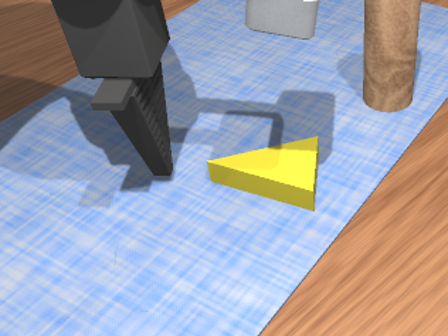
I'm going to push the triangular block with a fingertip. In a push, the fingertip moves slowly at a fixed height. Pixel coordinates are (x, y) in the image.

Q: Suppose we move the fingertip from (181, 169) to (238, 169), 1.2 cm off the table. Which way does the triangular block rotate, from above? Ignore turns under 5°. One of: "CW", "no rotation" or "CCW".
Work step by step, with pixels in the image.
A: In the image, it goes mostly right.
The center of mass is at (280, 172).
The push's line passes through the center of mass.
Pushing right, through the center of mass, slides it with almost no turn.
Answer: no rotation
